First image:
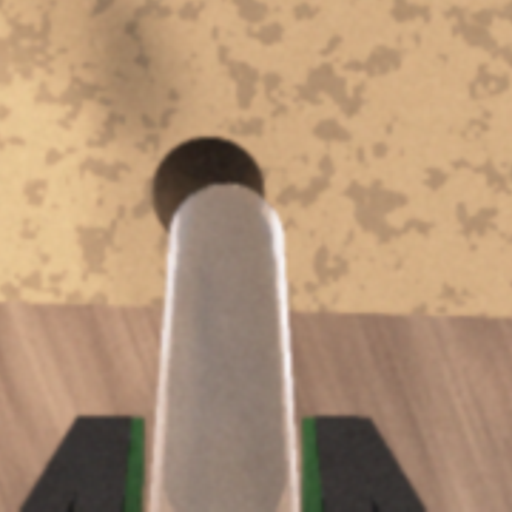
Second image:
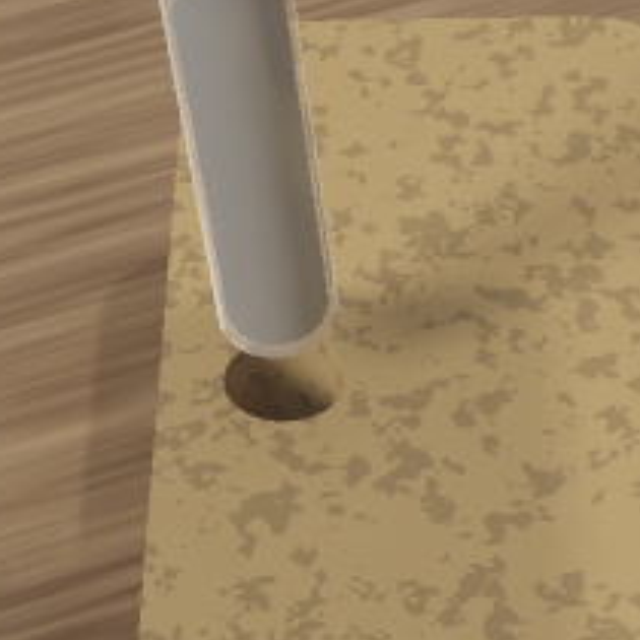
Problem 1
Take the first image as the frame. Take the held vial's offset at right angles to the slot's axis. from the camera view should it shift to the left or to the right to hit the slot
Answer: to the left
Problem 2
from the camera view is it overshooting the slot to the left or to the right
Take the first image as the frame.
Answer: to the right
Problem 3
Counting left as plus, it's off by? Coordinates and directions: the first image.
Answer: -1.6 mm
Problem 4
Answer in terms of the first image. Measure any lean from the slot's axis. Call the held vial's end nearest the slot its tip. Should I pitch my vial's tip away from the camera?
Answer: Yes.
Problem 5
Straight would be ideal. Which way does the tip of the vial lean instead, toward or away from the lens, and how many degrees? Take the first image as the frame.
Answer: Toward the lens, 4°
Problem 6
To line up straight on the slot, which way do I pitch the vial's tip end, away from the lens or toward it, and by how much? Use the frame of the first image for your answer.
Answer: Away from the lens, 4°
